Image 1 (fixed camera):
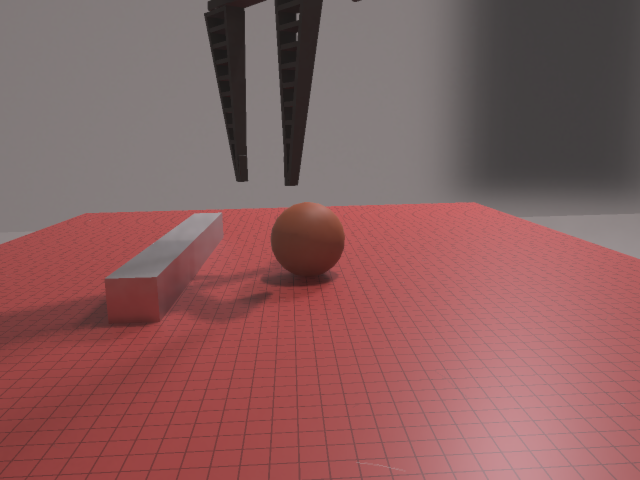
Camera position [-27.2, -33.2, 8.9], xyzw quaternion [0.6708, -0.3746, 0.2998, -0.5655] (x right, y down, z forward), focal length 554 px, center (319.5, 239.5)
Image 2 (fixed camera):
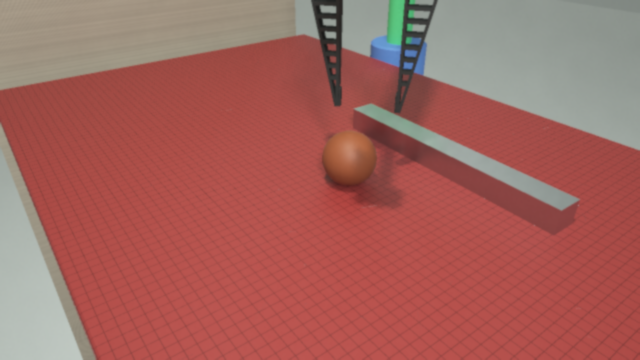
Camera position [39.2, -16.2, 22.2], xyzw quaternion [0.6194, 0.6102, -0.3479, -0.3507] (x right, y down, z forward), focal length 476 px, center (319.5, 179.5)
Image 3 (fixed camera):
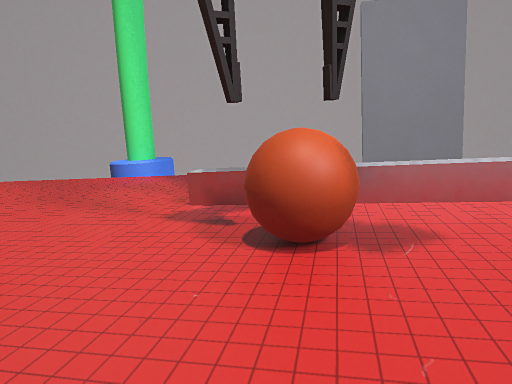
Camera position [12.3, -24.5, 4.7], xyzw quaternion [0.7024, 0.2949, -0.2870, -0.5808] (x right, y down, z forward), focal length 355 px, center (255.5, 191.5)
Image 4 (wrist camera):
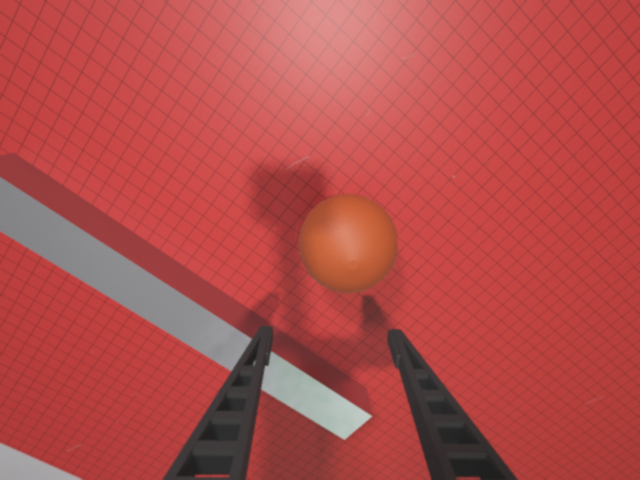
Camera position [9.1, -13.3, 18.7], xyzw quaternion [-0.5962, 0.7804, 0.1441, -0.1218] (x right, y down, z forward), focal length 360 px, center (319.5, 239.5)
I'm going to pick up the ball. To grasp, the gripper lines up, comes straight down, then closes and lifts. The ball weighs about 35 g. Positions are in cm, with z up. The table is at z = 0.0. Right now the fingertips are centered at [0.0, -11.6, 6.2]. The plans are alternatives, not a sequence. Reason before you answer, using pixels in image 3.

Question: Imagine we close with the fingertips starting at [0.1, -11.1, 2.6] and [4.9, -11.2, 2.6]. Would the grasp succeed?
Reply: Open fingertips: [296, 172] and [382, 177]
Their height above the table: 2.6 cm
Way in: clear.
The fingers overlap it by 1.4 cm from their tips.
They meet a corner or a slope.
That's too steep for friction to hold.
Answer: No.

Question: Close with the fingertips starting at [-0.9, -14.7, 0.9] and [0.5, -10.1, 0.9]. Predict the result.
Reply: Open fingertips: [231, 215] and [316, 202]
Their height above the table: 0.9 cm
Way in: clear.
The fingers overlap it by 2.4 cm from their tips.
They only catch its edge, so the first finger pushes it aside.
Answer: A finger catches its edge, and pushes it aside.
